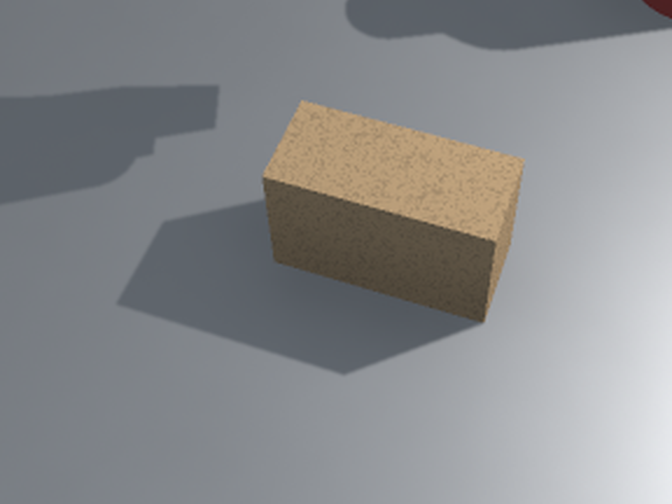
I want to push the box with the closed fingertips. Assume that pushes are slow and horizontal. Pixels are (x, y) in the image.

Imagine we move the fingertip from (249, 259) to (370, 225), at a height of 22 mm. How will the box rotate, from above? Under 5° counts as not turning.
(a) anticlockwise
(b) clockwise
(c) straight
b
